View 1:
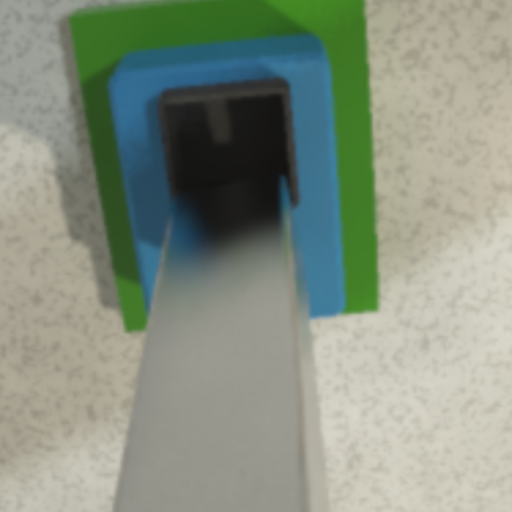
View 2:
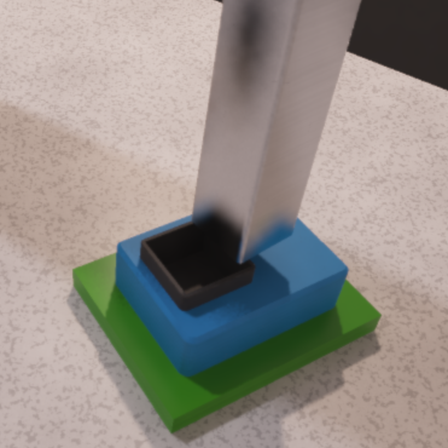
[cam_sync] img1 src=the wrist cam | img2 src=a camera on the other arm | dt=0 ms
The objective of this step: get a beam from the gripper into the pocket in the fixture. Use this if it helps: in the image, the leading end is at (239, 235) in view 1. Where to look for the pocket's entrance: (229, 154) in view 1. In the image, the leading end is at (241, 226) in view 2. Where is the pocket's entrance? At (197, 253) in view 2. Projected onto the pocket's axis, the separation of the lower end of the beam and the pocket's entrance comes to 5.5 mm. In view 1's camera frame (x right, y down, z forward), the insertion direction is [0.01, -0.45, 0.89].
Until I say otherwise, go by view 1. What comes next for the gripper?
Twist the beam 6° clockwise, as seen from its rear end. Shift the beam 3.6 mm to the left and 20.3 mm nearer to the camera. Then push it straight in.
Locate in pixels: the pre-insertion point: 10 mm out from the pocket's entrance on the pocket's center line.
(228, 169)
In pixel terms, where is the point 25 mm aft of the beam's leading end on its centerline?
(238, 282)
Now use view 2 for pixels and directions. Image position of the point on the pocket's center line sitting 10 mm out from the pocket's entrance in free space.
(200, 236)
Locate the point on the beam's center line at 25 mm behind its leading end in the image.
(251, 178)
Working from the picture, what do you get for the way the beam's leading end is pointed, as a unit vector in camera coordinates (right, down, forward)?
[-0.04, 0.69, 0.72]
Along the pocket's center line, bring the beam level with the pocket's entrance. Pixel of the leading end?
(239, 235)
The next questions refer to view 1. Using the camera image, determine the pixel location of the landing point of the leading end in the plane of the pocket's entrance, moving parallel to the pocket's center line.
(239, 226)
